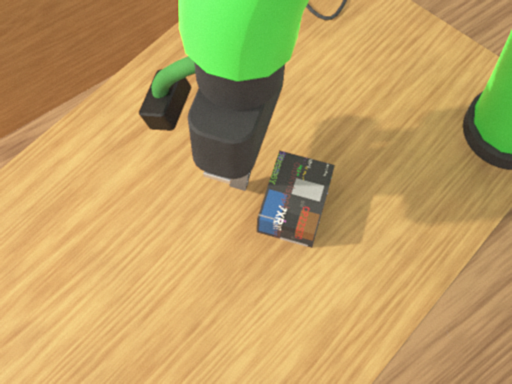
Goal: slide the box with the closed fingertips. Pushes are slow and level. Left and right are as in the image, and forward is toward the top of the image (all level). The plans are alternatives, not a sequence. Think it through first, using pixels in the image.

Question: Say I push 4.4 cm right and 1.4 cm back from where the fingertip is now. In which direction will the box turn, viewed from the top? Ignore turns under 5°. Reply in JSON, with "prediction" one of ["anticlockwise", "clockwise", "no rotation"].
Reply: Center of mass: (295, 198)
Path: (239, 185) to (285, 198)
The line of the push goes through the center of mass.
That leaves almost no lever to turn it.
Answer: {"prediction": "no rotation"}

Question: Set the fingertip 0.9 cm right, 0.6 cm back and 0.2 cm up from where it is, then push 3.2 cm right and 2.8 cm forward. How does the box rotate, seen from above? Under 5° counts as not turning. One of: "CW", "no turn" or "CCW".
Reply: Center of mass: (295, 198)
Path: (248, 189) to (281, 164)
Looking along the push, its line passes 3.7 cm left of the center of mass.
Pushing on the left turns it clockwise.
Answer: CW

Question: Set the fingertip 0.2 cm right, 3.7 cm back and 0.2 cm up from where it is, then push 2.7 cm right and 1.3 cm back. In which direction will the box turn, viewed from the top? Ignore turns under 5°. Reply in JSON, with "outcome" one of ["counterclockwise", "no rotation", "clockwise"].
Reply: Center of mass: (295, 198)
Path: (240, 219) to (269, 232)
Looking along the push, its line passes 4.1 cm right of the center of mass.
Pushing on the right turns it counterclockwise.
Answer: {"outcome": "counterclockwise"}
